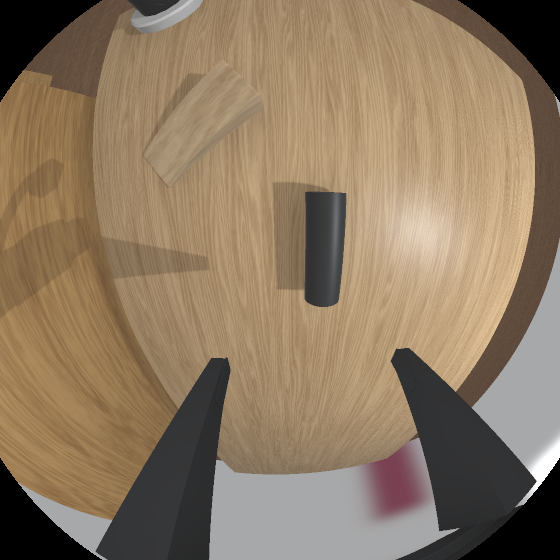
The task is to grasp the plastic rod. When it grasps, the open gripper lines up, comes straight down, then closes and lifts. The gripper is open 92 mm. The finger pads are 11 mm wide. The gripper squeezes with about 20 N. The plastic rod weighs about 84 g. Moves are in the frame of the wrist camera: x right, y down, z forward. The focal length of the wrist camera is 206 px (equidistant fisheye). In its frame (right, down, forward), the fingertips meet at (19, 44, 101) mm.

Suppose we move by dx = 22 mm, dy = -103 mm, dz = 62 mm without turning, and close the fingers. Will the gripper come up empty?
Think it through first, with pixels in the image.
Open fingertips: (274, 208) and (378, 212)
Their height above the table: 19 mm
Way in: clear.
The fingers overlap it by 16 mm from their tips.
Width at the pads: 34 mm
Once gripped, the pads press on it about 5° from head-on.
Weight: about 84 g
Center of mass: (324, 248), 36 mm horizontally from the middle of where it's gripped
The pads can hold that.
Answer: No.
